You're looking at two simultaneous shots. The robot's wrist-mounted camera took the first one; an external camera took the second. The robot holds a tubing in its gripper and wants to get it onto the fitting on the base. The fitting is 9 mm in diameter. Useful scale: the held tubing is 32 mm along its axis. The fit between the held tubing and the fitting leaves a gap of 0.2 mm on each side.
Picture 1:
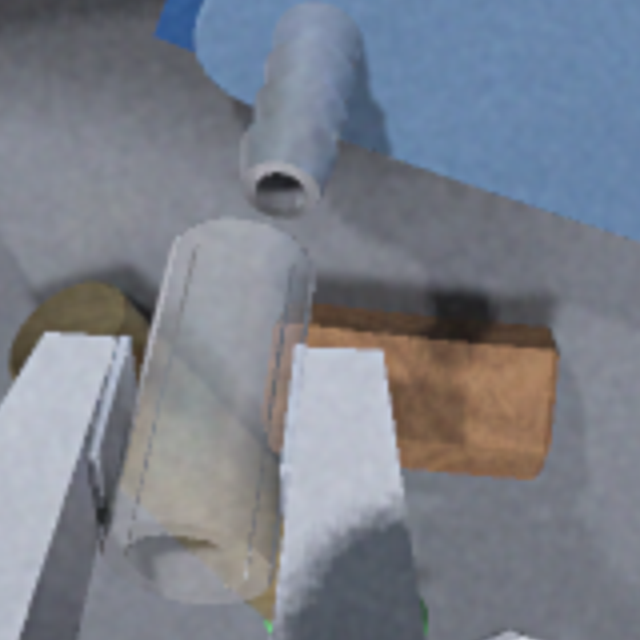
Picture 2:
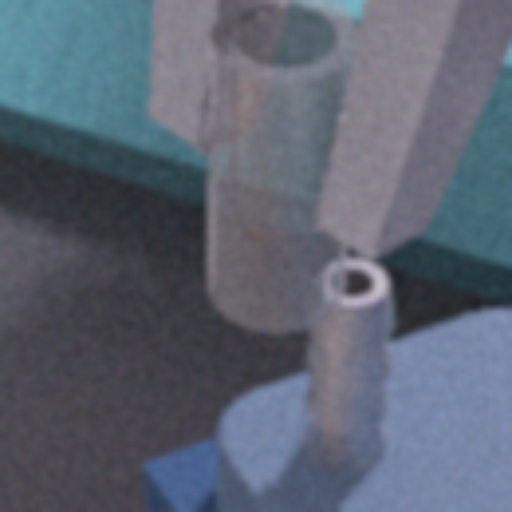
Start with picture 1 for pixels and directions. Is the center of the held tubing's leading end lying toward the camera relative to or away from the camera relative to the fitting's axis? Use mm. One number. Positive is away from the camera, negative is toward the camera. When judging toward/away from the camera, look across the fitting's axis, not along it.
+8.3
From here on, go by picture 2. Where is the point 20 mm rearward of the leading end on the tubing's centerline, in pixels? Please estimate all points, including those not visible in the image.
(281, 132)
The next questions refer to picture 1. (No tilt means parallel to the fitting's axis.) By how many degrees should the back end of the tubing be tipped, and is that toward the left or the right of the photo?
3°, toward the left.
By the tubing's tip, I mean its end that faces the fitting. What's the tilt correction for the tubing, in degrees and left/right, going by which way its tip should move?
3° right
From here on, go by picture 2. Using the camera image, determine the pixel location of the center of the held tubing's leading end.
(276, 286)
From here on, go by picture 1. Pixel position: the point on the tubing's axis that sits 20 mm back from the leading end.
(208, 445)
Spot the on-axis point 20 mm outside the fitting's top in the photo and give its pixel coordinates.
(237, 363)
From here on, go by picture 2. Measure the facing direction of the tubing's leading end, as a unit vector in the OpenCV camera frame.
[0.04, 0.70, 0.71]
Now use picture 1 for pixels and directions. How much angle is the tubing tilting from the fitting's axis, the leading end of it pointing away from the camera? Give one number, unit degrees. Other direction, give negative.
-1
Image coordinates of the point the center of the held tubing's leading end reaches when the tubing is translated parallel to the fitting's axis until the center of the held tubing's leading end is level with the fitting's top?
(247, 247)
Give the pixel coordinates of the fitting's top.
(280, 191)
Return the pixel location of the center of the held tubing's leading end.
(242, 265)
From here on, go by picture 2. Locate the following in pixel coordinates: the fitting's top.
(352, 282)
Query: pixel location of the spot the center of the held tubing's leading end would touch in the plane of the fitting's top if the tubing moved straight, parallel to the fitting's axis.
(275, 305)
